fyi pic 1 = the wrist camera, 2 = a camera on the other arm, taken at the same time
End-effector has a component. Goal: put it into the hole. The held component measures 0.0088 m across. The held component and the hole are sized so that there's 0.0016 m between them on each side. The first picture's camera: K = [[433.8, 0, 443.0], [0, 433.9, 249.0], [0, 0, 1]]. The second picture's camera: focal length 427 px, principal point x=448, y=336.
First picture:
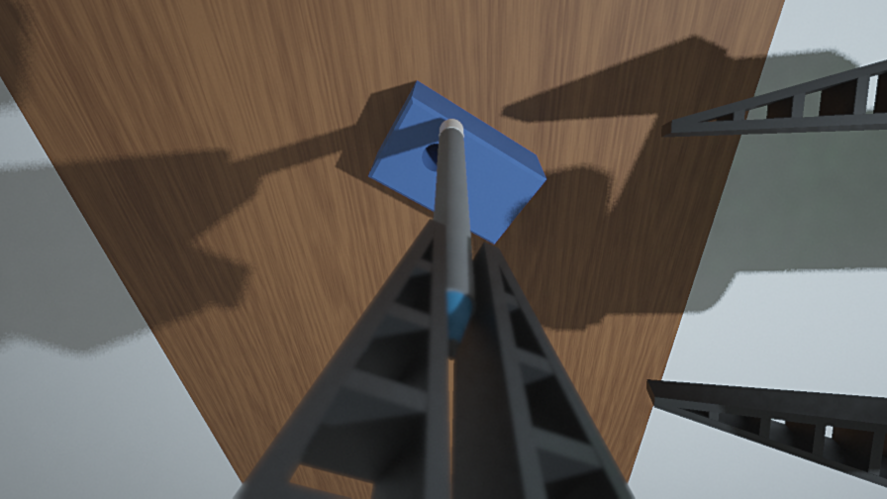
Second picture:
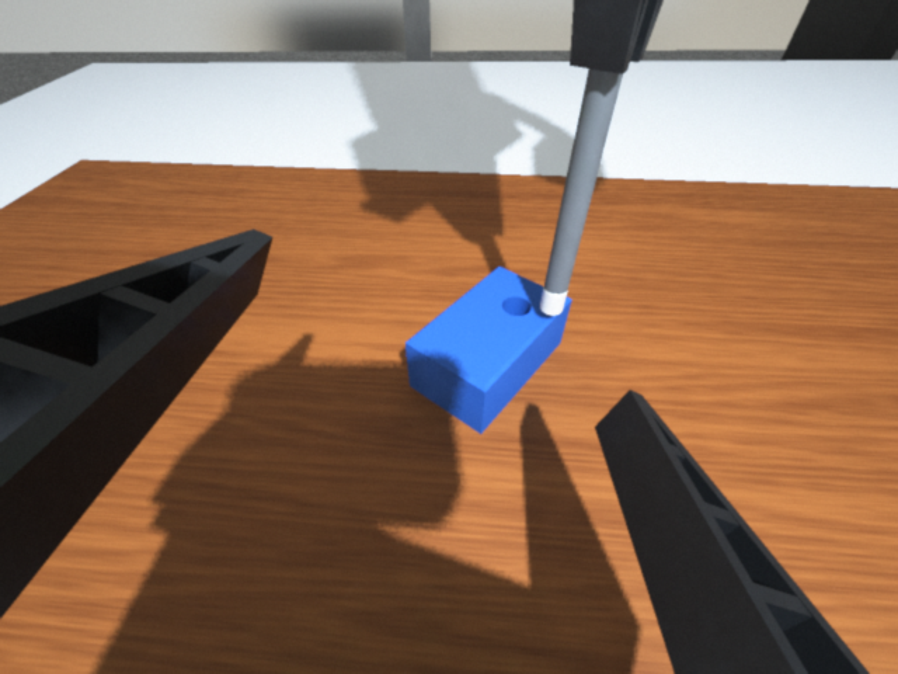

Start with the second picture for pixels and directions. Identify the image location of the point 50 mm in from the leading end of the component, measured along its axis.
x=578, y=189
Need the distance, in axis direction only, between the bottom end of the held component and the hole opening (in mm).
5 mm
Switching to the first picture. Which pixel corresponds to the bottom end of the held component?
x=451, y=129
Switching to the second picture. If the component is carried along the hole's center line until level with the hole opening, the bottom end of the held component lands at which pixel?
x=548, y=318
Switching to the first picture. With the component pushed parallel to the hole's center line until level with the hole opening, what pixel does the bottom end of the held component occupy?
x=451, y=125
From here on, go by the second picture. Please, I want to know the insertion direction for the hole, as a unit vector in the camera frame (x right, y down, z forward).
[0.00, 0.70, 0.71]
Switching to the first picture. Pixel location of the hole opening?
x=436, y=157
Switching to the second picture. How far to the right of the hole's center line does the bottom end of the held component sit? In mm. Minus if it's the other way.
+14
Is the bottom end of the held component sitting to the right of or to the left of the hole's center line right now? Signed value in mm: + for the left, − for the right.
-14
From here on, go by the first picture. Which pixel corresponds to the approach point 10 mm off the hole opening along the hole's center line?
x=436, y=167
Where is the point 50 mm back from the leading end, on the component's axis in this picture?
x=451, y=187
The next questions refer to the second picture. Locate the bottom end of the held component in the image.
x=550, y=309
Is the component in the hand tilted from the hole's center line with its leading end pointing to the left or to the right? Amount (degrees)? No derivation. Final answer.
0°
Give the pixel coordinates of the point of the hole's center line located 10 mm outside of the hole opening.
x=519, y=287
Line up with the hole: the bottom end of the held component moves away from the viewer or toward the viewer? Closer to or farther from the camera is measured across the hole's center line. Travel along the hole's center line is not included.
away
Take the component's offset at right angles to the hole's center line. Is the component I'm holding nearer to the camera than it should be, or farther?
It's nearer than it should be.
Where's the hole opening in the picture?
x=516, y=306
